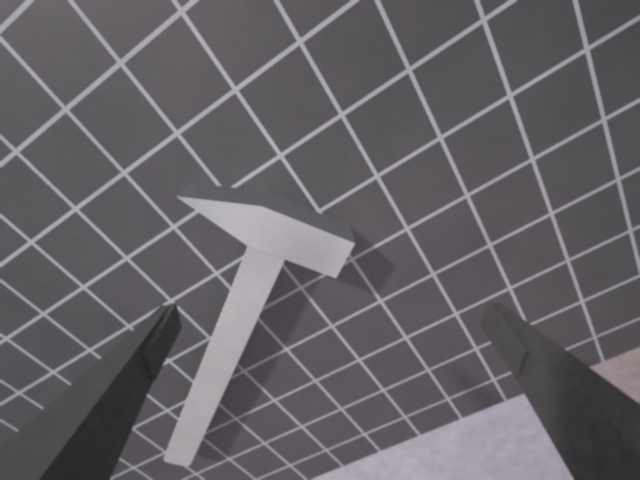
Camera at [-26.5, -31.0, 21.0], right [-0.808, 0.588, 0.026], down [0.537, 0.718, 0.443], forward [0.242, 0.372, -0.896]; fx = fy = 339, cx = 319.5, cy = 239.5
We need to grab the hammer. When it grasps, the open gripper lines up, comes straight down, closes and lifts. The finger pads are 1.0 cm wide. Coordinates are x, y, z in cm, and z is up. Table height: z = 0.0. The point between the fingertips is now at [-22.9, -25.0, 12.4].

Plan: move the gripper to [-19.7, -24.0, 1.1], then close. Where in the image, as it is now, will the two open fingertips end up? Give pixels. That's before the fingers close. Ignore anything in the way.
[216, 237] and [365, 237]

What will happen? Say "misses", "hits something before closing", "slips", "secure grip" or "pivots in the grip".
secure grip

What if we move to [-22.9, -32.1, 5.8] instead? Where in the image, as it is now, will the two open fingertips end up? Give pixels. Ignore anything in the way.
[107, 102] and [341, 105]

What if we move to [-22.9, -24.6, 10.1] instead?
[208, 282] and [459, 282]

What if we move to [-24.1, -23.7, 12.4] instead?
[235, 323] and [531, 321]

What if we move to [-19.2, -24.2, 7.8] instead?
[170, 303] and [374, 302]

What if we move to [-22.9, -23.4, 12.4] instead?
[215, 345] and [501, 343]

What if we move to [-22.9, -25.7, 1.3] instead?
[235, 190] and [395, 190]

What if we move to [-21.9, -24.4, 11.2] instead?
[184, 320] and [449, 318]
